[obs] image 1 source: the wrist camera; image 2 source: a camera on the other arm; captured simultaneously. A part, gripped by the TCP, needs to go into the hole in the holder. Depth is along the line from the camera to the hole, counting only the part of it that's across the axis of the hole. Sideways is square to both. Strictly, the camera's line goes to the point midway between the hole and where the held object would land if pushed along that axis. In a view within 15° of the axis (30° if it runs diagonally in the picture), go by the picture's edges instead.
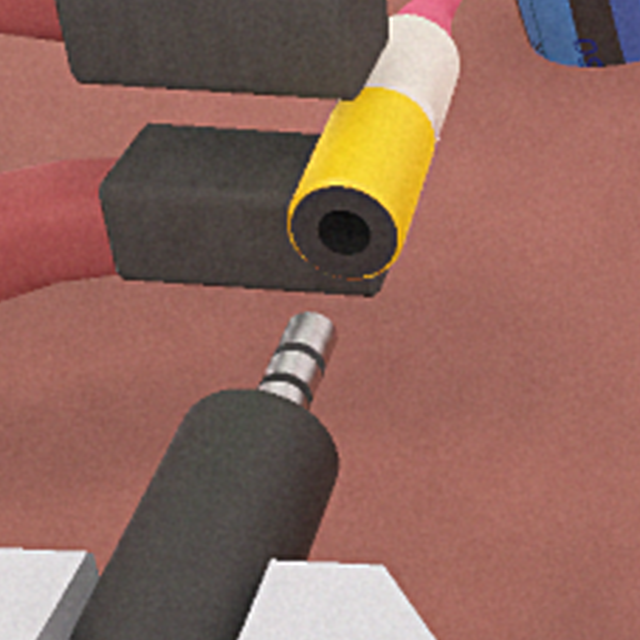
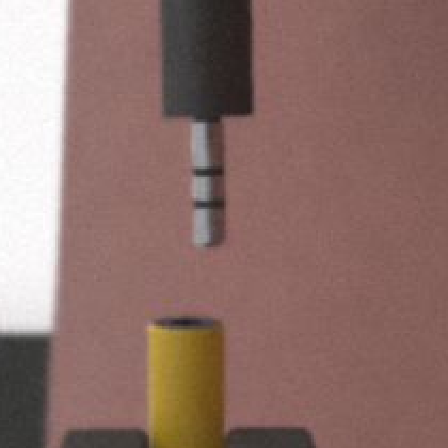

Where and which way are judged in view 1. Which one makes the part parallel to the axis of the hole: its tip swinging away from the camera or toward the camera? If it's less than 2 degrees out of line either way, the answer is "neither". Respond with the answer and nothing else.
neither
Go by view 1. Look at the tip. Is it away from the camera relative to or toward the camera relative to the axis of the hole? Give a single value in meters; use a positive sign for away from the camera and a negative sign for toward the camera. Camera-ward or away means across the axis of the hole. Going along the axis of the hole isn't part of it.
0.0026
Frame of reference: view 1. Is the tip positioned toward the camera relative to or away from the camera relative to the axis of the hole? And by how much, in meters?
Away, 0.0026 m
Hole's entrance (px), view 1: (344, 232)
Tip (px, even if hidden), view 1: (314, 329)
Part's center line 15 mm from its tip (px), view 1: (254, 463)
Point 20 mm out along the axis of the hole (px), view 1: (280, 399)
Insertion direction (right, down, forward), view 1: [0.03, -0.62, 0.79]
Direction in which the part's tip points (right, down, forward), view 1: [0.06, -0.60, 0.80]
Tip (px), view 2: (210, 245)
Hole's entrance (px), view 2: (187, 323)
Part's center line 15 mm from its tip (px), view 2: (207, 107)
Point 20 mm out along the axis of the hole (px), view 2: (186, 141)
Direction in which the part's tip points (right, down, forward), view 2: [0.02, 0.99, 0.11]
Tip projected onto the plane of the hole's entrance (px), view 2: (210, 323)
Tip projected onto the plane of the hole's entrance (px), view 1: (339, 262)
